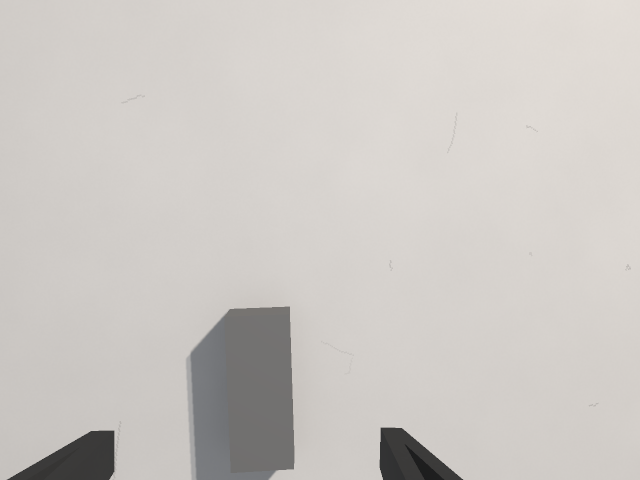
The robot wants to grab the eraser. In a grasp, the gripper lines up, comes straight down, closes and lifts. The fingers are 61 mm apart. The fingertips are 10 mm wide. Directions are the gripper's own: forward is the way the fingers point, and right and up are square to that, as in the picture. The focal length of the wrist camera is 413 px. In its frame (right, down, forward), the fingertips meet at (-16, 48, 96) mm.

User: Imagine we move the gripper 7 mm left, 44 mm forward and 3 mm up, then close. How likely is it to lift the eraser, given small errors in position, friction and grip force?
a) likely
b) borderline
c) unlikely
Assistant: c
